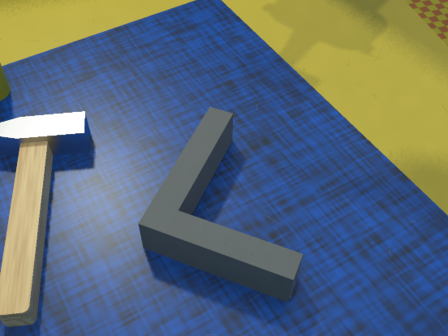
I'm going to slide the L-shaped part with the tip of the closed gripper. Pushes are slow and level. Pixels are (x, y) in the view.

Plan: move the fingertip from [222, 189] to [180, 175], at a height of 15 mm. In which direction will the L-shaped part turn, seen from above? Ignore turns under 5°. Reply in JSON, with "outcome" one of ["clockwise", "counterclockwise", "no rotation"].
{"outcome": "counterclockwise"}
